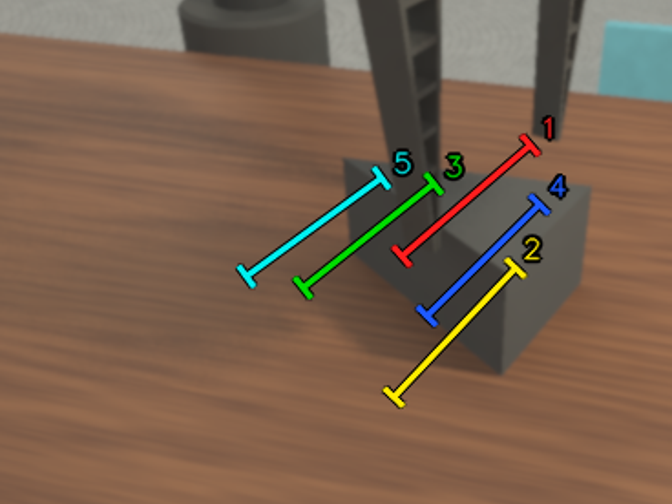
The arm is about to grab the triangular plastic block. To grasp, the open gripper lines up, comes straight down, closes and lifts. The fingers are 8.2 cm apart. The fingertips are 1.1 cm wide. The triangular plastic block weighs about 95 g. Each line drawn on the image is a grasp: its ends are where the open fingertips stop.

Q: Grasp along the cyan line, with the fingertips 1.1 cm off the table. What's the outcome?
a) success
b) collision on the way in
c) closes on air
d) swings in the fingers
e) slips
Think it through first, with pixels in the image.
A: Open fingertips: [246, 276] and [381, 177]
Way in: clear.
Between the pads: nothing. They close 0.6 cm to the side of it.
Answer: c
